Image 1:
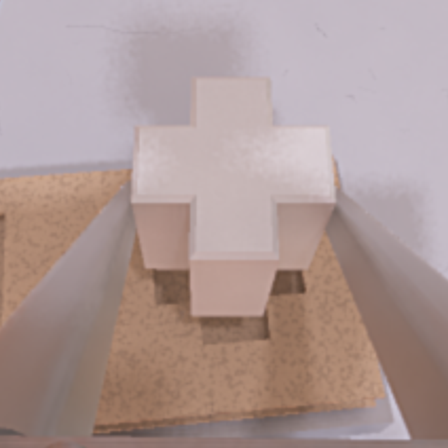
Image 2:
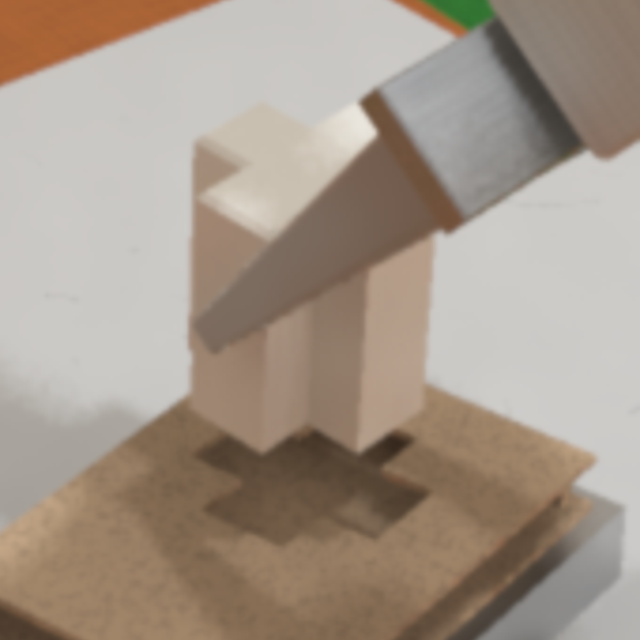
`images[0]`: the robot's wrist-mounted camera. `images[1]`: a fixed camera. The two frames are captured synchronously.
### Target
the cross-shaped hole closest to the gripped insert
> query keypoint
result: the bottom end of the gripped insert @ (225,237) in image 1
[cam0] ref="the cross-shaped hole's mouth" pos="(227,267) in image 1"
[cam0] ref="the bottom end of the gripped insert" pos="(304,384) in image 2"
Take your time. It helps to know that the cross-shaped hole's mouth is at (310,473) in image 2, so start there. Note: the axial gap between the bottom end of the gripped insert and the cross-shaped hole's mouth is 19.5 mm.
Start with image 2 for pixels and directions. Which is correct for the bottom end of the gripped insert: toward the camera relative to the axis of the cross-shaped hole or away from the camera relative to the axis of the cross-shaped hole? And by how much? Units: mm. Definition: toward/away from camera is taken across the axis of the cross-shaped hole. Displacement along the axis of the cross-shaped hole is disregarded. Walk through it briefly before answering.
Image 2: bottom at (304,384), cross-shaped hole at (310,473)
Image 1: bottom at (225,237), cross-shaped hole at (227,267)
Let g be the gap along the axis, d the offset away from image 2's camera, and s the offset to the right in image 2
s ≈ -1.4 mm
In image 2 it looks 15.2 mm out along the axis: 0.81 g + 0.59 d = 15.2
In image 1 it looks -1.8 mm across the axis (right is positive): 0.6 d + 0.8 s = -1.8
Solving: g = 19.6 mm, d = -1.1 mm
Final answer: 1.1 mm toward

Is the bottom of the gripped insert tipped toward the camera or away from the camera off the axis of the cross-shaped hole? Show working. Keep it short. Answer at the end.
If it were straight, the gripped insert would be seen about 55° from end-on
It's seen about 51° from end-on
Its top leans 55 - 51 = 4° toward the camera, so its bottom points away from the camera
Final answer: Away

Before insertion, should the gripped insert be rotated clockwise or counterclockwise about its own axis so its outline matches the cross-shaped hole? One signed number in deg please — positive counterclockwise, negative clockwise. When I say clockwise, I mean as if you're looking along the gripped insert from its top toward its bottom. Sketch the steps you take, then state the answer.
Across its bottom, its midline runs from (226,337) to (384,433)
Matched to the cross-shaped hole, that would run from (219,342) to (391,428)
So it's rolled about 6° clockwise
Final answer: 6
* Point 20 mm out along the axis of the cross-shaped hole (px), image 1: (232,238)
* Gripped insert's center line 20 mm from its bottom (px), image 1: (228,209)
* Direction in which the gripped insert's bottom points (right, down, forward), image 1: [0.02, 0.46, 0.89]
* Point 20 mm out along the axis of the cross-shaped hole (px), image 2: (312,379)
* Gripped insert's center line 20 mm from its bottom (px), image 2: (308,292)
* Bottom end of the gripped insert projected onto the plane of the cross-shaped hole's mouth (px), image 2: (302,476)
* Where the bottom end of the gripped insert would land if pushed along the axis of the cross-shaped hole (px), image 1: (221,266)
